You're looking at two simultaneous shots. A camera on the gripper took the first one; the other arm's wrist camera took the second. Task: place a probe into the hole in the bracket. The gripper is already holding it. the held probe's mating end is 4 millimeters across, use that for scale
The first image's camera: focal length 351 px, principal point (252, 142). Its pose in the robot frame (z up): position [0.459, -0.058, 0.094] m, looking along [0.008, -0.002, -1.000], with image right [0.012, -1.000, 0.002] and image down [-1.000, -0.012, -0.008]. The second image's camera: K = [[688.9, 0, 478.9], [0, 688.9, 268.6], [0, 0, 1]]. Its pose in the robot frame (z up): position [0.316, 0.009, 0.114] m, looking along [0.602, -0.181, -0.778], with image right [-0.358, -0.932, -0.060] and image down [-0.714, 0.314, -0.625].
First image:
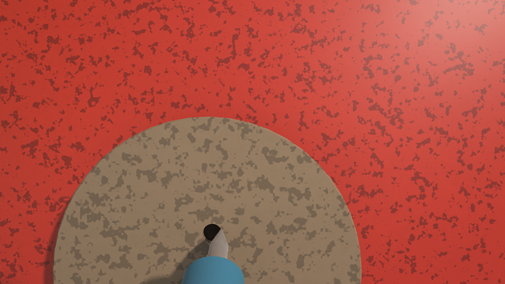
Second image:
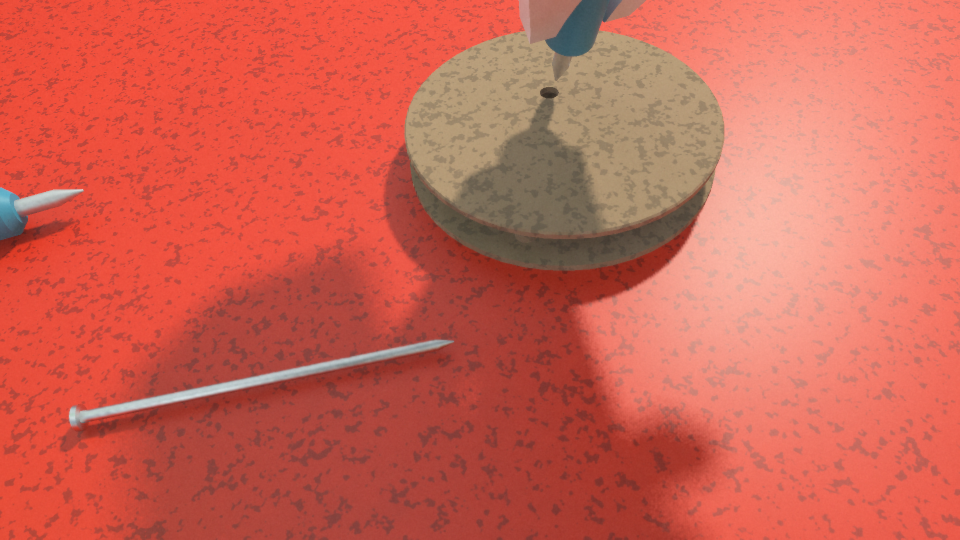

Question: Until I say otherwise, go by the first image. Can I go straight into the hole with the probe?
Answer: Not yet. Tilt the probe's rear end 20° up in the image, pivoting on its tip. Shift the probe 2.3 mm left and 1.2 mm down in the image. Then guide it straight in.
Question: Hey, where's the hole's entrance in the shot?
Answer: (212, 233)
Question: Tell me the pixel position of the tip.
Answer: (221, 230)
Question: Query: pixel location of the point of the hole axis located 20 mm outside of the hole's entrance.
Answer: (199, 262)
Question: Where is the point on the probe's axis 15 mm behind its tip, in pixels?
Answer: (214, 276)
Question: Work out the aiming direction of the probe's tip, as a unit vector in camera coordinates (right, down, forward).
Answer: [0.00, -0.34, 0.94]
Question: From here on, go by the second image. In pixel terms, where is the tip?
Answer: (555, 79)
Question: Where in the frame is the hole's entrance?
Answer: (549, 92)
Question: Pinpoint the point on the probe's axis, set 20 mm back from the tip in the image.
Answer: (572, 23)
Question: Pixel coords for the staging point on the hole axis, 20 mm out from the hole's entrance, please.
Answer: (551, 15)
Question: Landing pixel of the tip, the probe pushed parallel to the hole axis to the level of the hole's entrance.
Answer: (555, 87)
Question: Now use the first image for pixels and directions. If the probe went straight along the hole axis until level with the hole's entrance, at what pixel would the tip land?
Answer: (222, 228)
